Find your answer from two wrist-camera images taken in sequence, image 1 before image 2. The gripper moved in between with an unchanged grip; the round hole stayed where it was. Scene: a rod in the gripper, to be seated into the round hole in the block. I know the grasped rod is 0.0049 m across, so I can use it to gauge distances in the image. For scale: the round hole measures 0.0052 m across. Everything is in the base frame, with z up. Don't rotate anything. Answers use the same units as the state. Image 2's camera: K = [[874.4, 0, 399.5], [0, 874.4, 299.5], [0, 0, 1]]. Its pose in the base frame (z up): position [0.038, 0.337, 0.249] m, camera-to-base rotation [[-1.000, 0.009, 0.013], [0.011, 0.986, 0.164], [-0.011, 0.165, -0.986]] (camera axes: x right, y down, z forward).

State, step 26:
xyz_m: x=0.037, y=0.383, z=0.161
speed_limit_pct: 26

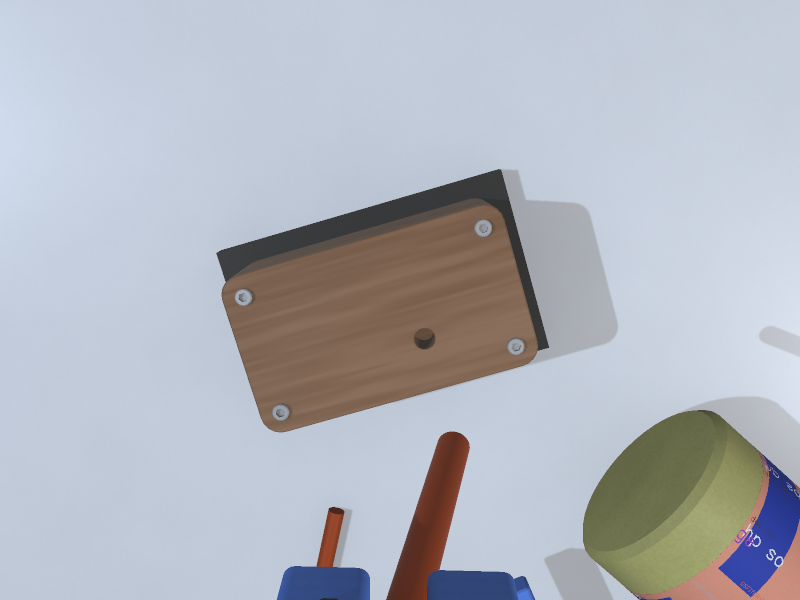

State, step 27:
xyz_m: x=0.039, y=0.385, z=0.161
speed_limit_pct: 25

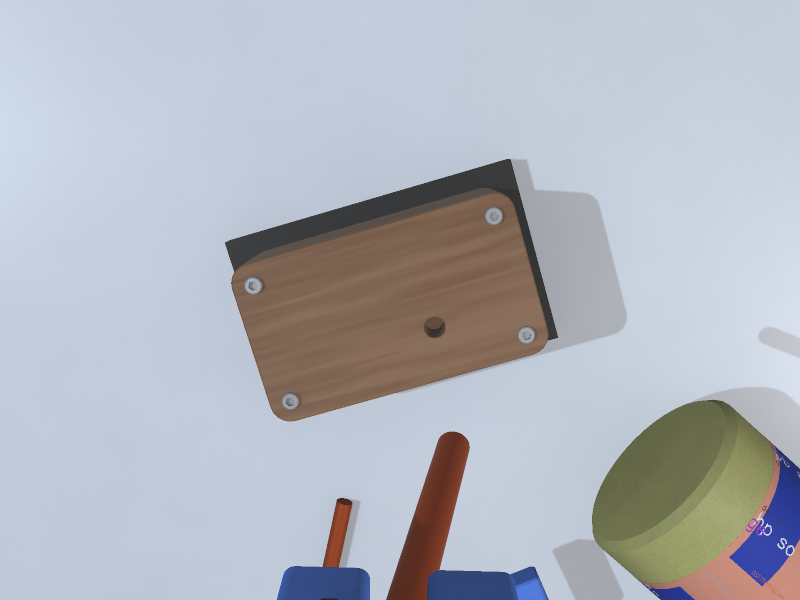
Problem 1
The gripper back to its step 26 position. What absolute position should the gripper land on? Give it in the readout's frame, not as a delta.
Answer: x=0.037, y=0.383, z=0.161
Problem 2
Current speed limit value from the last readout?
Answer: 25%
